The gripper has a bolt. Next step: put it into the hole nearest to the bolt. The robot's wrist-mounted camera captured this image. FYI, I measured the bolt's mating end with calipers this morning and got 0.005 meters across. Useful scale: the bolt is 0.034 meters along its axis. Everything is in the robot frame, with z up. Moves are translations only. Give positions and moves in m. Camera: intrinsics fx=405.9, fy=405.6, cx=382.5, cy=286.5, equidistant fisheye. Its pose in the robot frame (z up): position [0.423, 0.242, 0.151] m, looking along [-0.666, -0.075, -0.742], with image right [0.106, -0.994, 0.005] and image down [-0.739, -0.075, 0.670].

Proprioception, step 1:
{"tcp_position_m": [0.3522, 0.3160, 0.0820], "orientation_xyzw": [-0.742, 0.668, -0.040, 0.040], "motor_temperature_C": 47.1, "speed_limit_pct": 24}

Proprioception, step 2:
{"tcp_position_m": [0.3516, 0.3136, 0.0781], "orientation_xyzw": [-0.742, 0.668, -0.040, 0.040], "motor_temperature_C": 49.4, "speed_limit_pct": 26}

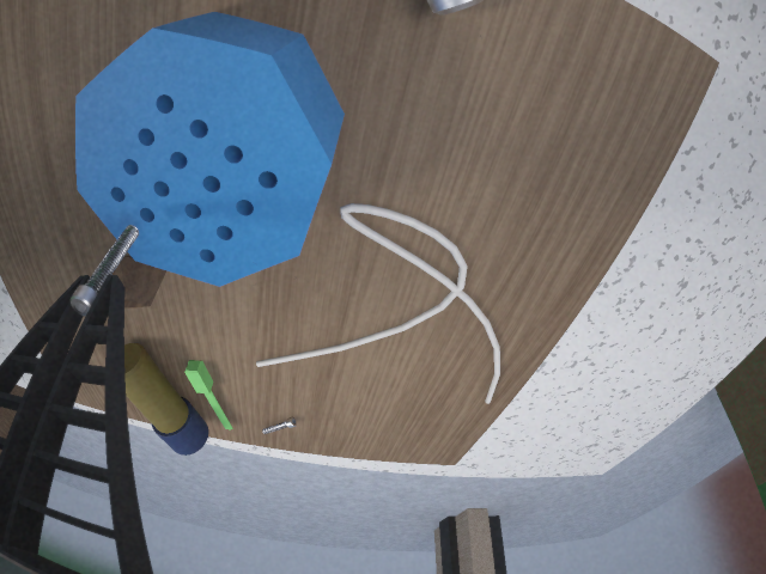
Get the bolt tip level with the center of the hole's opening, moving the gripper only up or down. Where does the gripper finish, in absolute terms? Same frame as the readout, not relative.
[0.3516, 0.3136, 0.0687]
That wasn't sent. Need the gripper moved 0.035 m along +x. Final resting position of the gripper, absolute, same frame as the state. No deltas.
[0.3866, 0.3136, 0.0781]
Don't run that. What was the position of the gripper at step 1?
[0.3522, 0.3160, 0.0820]
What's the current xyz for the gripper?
[0.3516, 0.3136, 0.0781]
